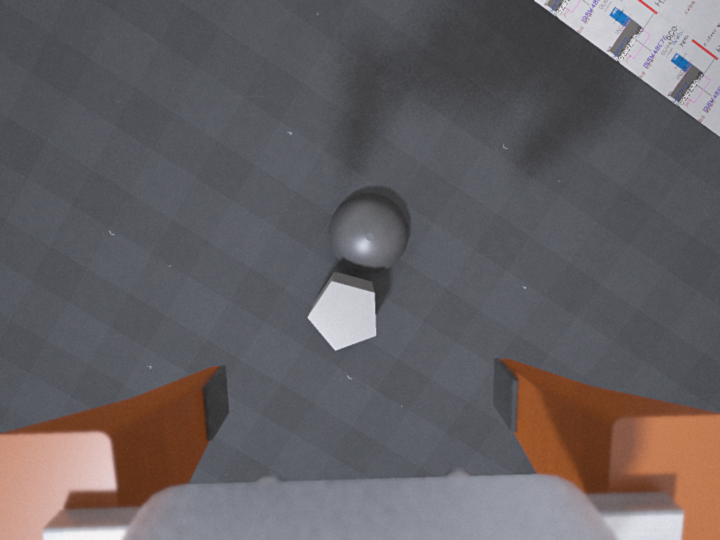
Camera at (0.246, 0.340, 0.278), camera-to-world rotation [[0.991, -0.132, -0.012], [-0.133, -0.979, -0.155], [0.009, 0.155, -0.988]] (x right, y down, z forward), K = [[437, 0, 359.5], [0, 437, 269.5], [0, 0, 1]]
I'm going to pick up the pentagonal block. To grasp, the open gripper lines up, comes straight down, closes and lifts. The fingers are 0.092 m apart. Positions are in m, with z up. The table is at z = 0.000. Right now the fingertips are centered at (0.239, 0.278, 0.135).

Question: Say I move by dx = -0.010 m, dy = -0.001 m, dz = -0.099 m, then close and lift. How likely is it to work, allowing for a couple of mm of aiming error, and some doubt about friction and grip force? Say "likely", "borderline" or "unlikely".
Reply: borderline
